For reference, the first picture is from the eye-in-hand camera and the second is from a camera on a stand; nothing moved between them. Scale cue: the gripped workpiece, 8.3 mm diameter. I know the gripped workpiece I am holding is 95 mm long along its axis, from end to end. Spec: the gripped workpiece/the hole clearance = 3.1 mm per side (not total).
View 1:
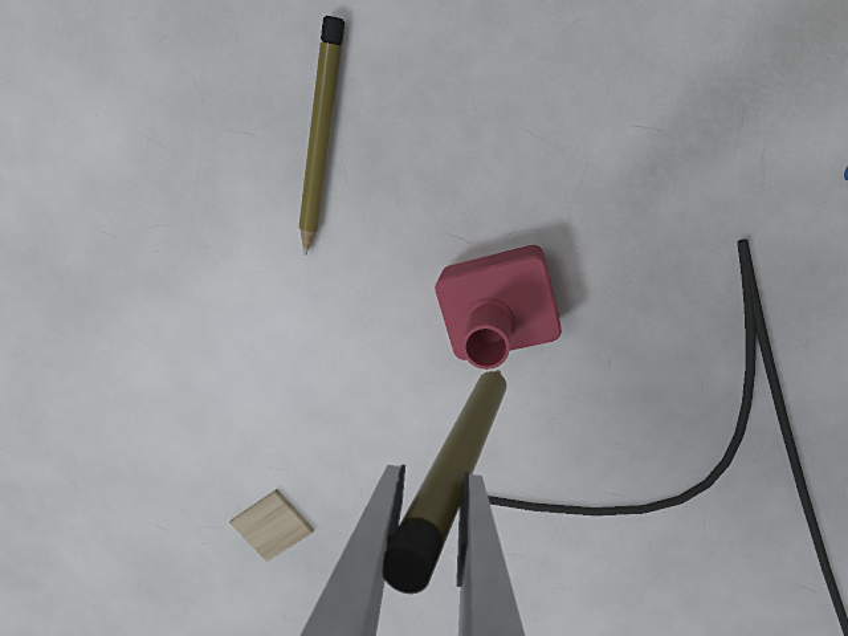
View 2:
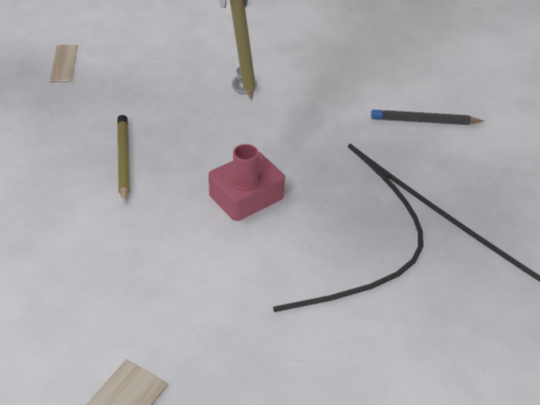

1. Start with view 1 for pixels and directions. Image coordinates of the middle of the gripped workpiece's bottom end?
(498, 370)

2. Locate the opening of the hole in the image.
(485, 347)

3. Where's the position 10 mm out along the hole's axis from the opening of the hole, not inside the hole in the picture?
(484, 358)

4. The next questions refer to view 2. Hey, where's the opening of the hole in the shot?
(245, 152)

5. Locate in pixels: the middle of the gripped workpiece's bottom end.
(251, 102)

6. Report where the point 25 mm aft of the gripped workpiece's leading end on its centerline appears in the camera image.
(246, 68)

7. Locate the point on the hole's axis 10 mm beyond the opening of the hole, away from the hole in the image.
(245, 140)

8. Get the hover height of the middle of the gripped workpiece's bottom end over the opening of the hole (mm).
35 mm

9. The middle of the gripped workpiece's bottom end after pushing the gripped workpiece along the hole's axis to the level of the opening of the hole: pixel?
(250, 144)

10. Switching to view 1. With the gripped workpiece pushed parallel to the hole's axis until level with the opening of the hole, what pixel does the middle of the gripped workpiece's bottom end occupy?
(502, 330)

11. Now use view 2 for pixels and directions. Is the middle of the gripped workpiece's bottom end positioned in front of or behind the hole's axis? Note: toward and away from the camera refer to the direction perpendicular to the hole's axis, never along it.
Behind

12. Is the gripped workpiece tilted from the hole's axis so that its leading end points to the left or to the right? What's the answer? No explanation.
Right

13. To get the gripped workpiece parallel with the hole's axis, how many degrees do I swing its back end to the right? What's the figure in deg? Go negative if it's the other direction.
8

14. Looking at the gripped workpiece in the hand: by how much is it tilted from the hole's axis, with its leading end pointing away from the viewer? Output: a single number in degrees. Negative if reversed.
-1

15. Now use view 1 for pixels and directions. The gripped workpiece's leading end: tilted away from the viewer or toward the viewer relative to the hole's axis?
Away

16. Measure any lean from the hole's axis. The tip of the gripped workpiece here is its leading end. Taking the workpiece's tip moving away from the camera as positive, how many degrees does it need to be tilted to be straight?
-3°
